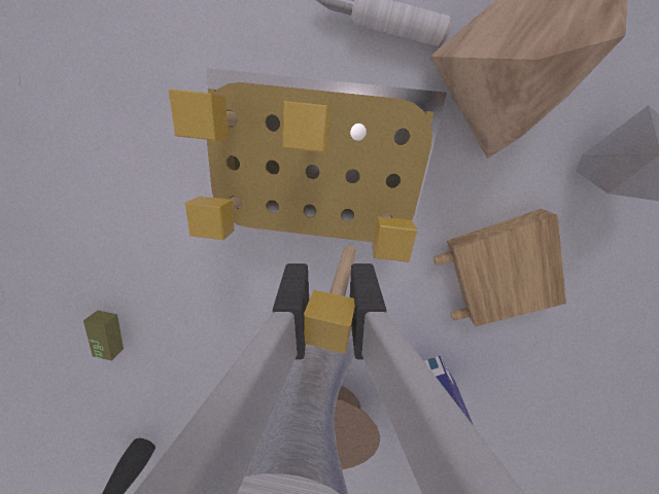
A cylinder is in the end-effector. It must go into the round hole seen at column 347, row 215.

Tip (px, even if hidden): [350, 249]
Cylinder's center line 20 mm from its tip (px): [342, 276]
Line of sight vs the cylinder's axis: 35°
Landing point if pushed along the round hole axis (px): [350, 236]
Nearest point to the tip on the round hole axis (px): [347, 226]
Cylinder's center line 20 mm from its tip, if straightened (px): [350, 270]
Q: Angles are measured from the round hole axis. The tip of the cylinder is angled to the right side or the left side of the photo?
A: It is angled to the right side.
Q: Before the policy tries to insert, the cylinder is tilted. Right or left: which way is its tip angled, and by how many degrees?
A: Right, 9 degrees
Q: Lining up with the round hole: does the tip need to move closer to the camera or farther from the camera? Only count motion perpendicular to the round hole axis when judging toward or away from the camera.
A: Closer
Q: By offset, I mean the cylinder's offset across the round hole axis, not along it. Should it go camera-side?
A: Yes.
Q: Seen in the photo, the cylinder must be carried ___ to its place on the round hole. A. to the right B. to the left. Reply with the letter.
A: B
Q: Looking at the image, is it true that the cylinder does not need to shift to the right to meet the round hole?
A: Yes
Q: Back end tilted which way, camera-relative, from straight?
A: Away from the camera.
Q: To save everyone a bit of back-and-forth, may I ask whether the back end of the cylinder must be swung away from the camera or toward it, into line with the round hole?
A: Toward
